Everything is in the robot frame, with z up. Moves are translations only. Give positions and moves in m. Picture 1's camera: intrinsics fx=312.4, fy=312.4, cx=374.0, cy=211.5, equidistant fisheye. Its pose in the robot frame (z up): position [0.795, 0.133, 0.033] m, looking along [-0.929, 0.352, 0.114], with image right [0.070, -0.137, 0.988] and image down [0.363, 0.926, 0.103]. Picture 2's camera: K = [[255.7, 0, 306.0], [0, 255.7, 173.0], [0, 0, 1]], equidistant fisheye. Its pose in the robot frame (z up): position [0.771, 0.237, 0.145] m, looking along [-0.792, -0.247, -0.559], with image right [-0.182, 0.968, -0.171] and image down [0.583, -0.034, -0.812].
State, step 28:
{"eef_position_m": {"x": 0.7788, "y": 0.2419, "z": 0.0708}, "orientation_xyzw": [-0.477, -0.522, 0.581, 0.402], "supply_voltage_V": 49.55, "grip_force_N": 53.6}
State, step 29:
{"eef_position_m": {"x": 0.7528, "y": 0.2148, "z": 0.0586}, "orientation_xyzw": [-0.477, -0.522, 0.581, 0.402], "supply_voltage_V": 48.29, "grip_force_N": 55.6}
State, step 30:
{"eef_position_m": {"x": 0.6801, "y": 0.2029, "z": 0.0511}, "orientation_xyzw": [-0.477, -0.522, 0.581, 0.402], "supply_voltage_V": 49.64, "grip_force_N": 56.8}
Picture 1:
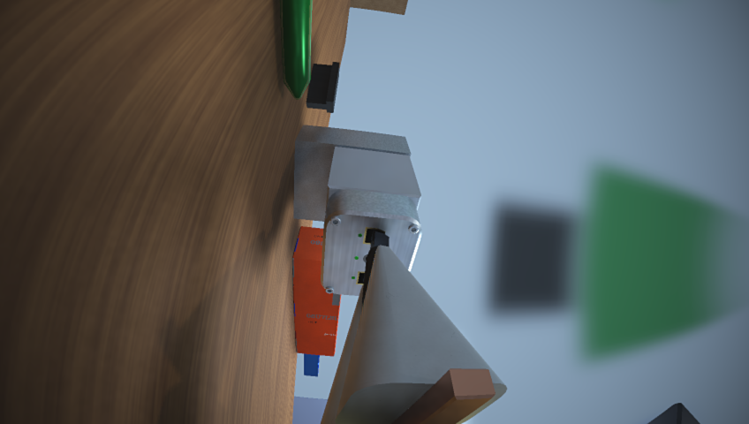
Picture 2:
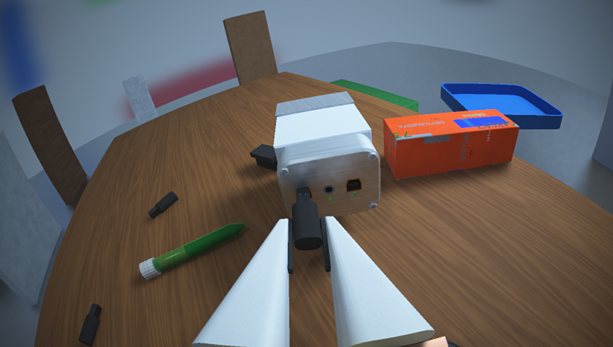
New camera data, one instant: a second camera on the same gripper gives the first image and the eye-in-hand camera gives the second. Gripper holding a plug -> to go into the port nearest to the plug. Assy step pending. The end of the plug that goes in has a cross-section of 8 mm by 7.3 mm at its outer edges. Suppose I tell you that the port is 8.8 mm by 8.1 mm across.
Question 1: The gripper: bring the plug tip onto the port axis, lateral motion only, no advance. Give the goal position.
{"x": 0.6800, "y": 0.2031, "z": 0.0482}

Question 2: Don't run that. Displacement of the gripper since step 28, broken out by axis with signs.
{"x": -0.0987, "y": -0.0390, "z": -0.0197}
